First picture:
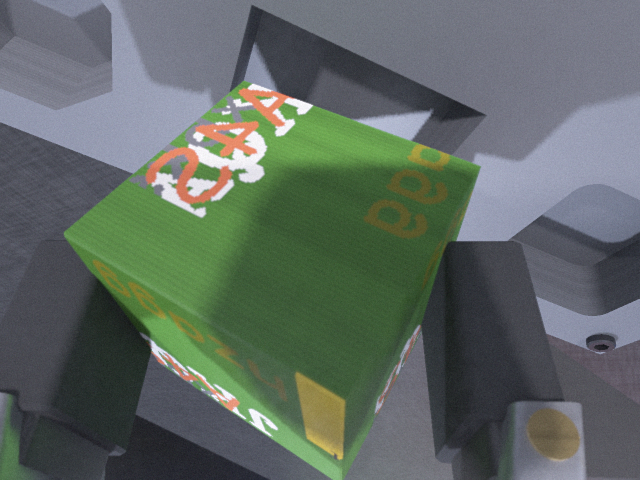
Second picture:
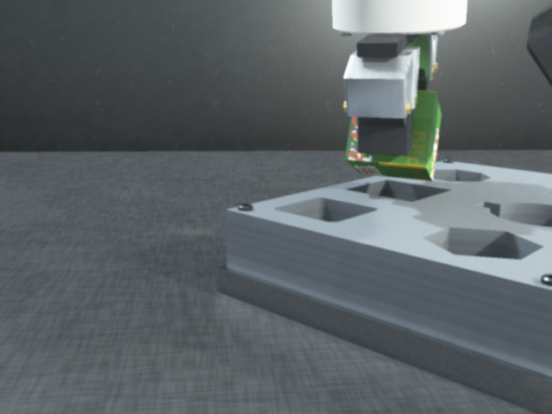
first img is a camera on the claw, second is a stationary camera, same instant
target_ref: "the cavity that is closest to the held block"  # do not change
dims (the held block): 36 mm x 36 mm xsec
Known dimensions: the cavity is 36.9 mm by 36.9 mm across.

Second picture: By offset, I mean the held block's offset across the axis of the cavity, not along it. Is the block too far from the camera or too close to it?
Too close to the camera, by 4.7 mm.

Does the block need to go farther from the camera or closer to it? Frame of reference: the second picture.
Farther from the camera, by 4.7 mm.

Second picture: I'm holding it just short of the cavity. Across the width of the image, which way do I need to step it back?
To the right.

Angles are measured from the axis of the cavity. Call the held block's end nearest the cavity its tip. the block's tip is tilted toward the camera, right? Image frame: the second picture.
yes

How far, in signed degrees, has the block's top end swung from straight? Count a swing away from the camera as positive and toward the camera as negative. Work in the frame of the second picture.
+20°

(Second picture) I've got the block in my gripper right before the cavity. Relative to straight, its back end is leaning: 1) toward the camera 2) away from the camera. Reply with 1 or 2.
2

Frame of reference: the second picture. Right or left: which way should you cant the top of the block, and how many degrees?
Left, 4 degrees

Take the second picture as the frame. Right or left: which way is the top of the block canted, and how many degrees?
Right, 4 degrees
